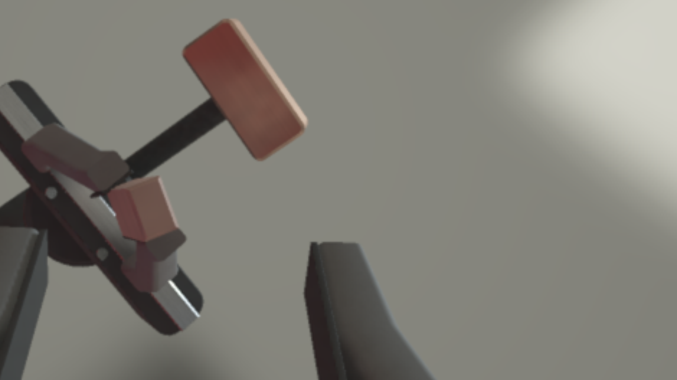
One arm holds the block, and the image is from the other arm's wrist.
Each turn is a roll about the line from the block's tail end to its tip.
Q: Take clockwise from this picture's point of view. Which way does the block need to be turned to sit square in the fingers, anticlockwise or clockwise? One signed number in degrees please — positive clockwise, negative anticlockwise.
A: -18.8
